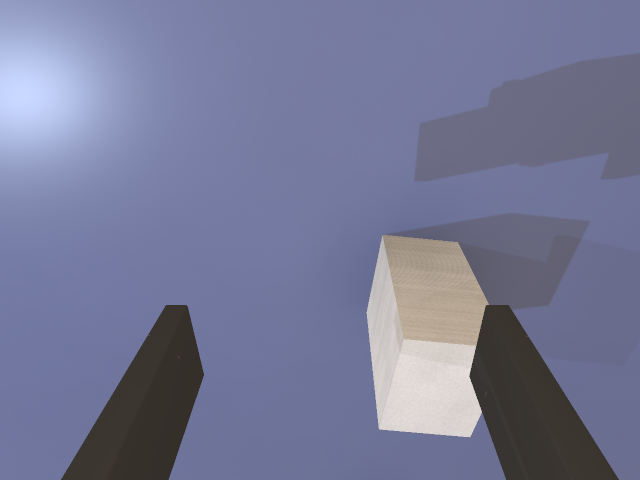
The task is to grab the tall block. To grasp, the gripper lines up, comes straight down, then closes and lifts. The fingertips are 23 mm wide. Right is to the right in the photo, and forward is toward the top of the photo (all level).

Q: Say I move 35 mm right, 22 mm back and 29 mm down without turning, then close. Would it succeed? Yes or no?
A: Yes

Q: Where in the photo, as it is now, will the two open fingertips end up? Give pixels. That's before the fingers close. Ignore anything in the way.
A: (338, 329) and (546, 329)

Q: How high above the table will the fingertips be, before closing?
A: 59 mm

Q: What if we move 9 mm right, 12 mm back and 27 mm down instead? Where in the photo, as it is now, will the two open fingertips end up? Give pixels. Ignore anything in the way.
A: (255, 308) and (471, 308)

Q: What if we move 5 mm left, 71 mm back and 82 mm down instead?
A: (255, 326) and (389, 327)

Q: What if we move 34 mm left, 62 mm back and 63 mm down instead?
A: (181, 340) and (329, 340)
